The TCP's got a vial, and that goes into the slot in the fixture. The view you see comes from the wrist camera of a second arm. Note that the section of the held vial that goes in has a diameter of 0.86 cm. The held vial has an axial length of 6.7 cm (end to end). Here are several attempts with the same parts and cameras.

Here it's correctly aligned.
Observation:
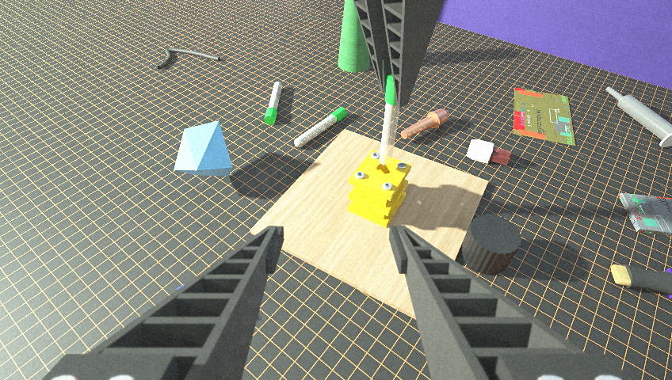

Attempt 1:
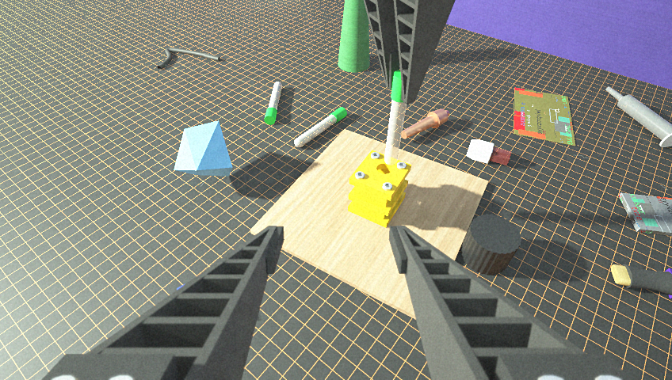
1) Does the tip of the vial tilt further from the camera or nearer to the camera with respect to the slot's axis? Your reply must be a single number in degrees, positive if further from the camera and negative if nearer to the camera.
0

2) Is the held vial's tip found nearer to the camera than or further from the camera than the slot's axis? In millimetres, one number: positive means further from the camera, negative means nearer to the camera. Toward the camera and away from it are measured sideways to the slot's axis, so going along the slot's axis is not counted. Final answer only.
-5.5

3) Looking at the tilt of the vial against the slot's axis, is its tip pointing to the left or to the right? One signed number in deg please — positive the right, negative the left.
0
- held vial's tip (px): [390, 163]
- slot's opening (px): [384, 168]
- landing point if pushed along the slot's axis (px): [388, 174]

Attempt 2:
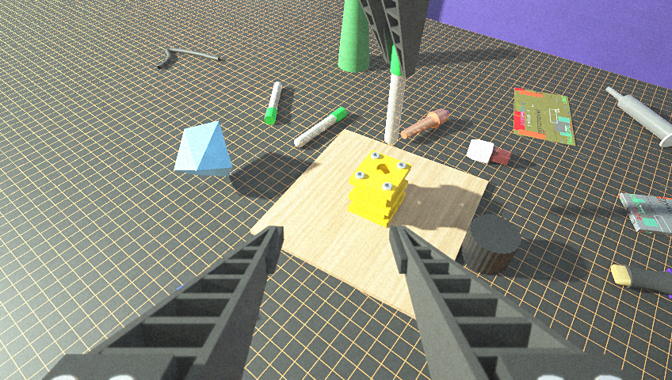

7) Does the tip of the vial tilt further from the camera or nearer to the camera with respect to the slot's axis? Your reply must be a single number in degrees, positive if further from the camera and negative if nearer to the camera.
-1

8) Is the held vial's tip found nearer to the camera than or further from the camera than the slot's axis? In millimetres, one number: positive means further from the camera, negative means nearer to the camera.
+0.4

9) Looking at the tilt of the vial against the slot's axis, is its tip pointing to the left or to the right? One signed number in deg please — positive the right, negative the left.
+1
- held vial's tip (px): [390, 143]
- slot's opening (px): [384, 168]
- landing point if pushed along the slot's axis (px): [386, 168]

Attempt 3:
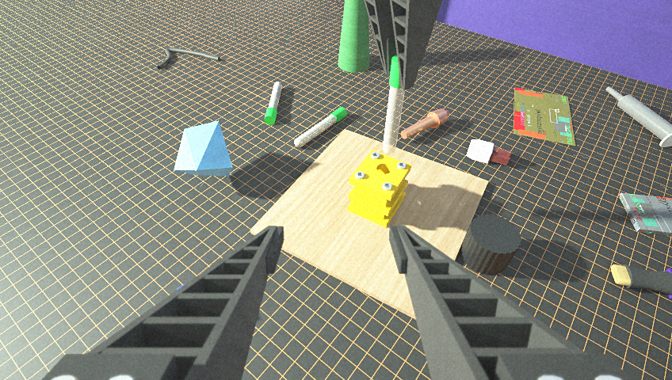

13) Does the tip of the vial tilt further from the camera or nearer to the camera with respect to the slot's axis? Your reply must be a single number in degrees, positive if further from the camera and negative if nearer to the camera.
0

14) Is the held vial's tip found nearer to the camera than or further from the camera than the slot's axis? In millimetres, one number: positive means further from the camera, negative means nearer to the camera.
-3.1

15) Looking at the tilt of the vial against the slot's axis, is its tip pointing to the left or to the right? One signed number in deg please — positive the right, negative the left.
0
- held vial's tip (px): [388, 152]
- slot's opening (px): [384, 168]
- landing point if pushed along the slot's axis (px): [385, 171]
